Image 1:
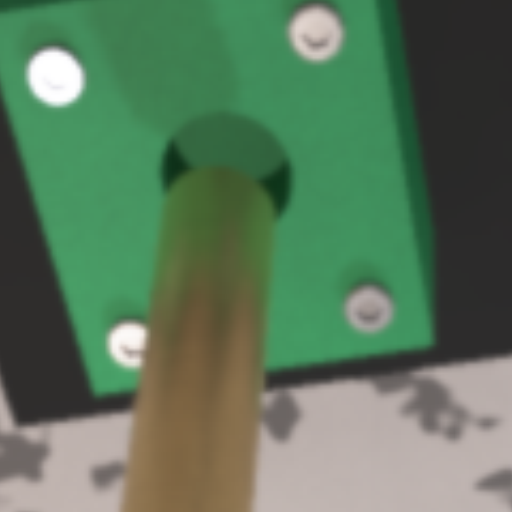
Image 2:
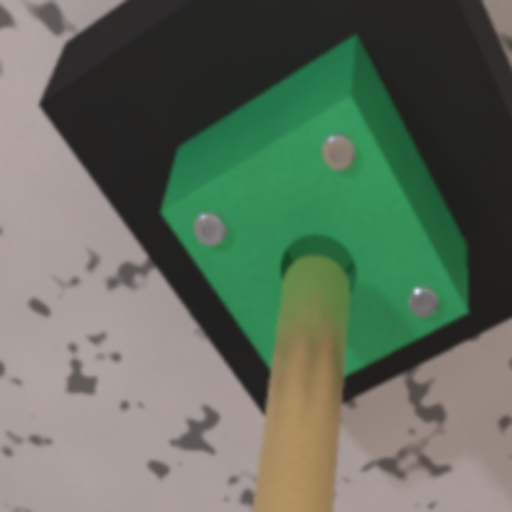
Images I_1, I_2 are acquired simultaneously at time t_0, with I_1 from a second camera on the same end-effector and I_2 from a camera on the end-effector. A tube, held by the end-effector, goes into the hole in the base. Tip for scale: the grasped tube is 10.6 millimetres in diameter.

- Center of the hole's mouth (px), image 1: [226, 177]
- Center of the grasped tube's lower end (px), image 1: [218, 222]
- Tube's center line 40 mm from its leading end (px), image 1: [190, 478]
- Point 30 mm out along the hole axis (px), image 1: [207, 357]
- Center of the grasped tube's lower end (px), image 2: [316, 288]
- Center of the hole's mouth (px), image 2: [318, 272]
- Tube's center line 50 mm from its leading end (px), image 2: [296, 482]
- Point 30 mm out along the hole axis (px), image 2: [307, 376]
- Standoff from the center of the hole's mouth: 6.5 mm
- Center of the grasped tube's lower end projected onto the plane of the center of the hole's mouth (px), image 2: [318, 267]
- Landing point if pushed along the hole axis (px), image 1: [222, 185]

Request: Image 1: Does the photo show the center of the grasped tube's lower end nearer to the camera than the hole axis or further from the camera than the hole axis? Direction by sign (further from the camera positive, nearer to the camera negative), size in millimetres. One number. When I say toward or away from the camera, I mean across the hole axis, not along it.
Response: +0.8

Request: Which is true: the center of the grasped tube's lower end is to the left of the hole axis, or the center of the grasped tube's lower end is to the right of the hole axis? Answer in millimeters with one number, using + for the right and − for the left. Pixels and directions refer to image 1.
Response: -0.3
